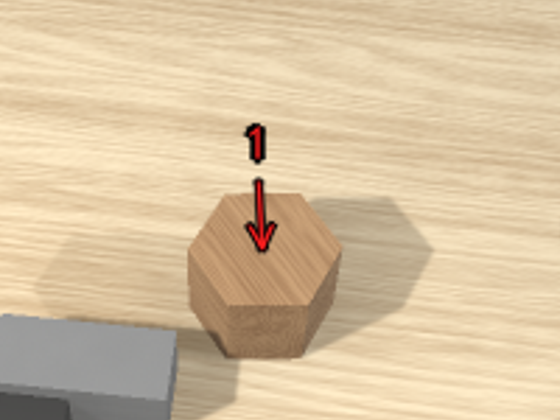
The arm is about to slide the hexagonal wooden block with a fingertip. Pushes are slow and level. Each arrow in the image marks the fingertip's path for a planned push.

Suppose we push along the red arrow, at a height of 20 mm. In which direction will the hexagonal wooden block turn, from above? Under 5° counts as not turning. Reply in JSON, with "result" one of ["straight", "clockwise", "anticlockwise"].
{"result": "straight"}
